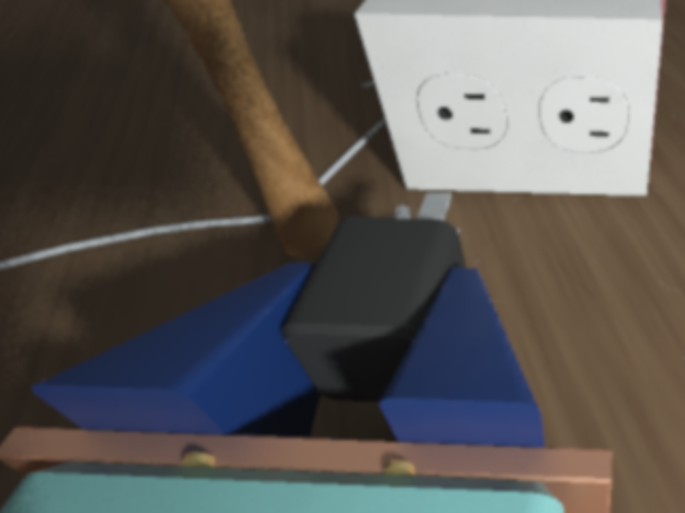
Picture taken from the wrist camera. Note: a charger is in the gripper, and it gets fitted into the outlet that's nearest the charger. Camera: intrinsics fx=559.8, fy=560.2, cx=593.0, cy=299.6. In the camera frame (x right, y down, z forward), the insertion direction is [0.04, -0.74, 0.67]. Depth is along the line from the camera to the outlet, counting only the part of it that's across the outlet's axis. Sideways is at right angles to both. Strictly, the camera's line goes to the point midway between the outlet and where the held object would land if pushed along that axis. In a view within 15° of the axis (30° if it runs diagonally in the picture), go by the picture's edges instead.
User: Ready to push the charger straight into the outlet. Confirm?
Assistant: Yes. It's lined up and straight, so push it straight in.
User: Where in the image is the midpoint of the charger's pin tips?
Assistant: (425,211)
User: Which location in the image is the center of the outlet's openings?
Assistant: (462,113)
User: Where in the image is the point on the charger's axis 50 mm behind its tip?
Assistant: (370,359)
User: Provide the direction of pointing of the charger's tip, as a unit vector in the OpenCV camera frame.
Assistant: [0.04, -0.74, 0.67]
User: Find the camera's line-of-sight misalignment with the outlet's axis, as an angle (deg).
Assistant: 33°
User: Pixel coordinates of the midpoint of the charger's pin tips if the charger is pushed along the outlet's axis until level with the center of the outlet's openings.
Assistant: (462,113)
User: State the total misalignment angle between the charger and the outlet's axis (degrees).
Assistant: 0°
